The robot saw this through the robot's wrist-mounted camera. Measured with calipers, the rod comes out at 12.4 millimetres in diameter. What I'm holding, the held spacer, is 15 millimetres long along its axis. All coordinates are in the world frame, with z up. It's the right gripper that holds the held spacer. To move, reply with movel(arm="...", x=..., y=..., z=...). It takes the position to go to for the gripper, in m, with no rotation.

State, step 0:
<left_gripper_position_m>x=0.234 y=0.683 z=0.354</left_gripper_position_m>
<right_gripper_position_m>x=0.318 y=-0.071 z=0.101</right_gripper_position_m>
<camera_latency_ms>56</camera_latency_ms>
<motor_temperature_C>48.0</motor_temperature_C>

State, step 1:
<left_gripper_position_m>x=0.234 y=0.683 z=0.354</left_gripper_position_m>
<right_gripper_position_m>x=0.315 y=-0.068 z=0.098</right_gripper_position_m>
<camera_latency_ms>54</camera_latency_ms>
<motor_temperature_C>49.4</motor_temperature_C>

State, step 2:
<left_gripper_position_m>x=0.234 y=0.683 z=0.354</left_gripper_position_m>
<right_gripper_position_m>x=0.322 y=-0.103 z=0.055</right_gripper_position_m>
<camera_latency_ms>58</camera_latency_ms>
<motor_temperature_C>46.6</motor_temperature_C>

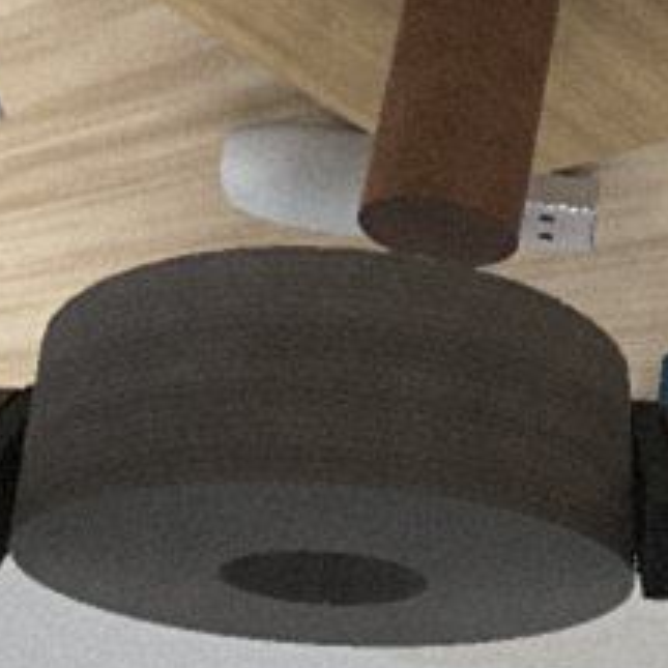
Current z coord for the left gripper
0.354
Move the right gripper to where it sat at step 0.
movel(arm="right", x=0.318, y=-0.071, z=0.101)
